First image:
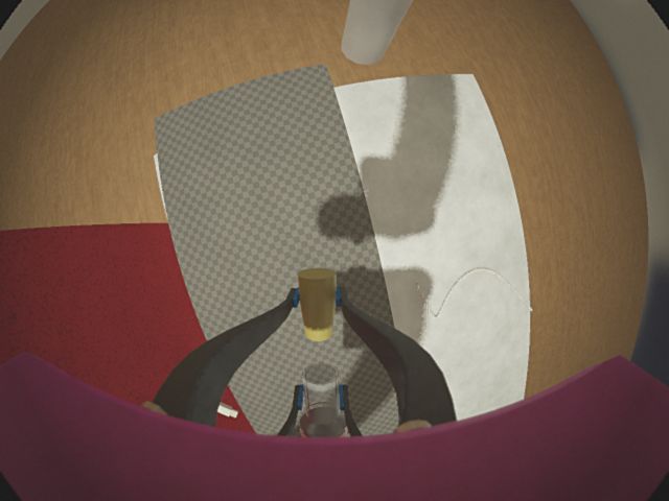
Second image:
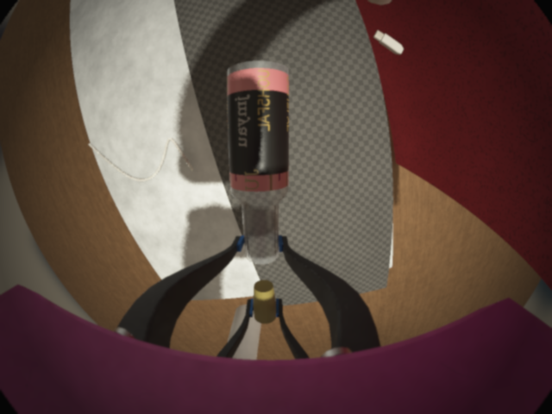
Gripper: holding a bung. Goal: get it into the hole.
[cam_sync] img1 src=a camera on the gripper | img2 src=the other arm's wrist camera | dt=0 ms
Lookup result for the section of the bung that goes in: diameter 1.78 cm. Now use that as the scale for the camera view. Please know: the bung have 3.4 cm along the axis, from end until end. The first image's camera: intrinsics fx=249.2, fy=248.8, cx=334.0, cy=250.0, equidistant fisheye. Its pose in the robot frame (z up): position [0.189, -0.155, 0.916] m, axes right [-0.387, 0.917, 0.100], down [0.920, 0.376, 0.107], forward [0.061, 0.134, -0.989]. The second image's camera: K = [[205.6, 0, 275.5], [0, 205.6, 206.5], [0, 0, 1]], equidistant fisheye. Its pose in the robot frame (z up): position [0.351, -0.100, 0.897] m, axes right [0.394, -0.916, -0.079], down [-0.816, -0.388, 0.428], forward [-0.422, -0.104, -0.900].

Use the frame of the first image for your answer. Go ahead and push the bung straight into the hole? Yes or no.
Yes. It's lined up and straight, so guide it straight in.
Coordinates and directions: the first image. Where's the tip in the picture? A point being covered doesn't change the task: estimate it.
(319, 334)
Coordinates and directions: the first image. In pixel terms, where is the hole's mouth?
(320, 373)
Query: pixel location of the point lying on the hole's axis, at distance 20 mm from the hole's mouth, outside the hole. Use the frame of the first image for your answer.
(319, 345)
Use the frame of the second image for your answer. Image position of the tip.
(263, 285)
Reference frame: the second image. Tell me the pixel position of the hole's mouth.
(262, 255)
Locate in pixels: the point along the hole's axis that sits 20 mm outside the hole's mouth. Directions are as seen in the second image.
(263, 278)
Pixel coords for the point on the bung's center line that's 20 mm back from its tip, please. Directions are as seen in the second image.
(264, 304)
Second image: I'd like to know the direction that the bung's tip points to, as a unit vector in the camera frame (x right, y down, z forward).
[-0.01, -0.94, -0.34]
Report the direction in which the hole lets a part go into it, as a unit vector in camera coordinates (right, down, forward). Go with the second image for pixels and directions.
[-0.01, -0.94, -0.35]
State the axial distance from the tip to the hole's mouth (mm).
27 mm
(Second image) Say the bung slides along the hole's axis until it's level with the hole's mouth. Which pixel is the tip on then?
(261, 255)
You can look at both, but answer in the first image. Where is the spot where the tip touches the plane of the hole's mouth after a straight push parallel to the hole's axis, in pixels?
(320, 373)
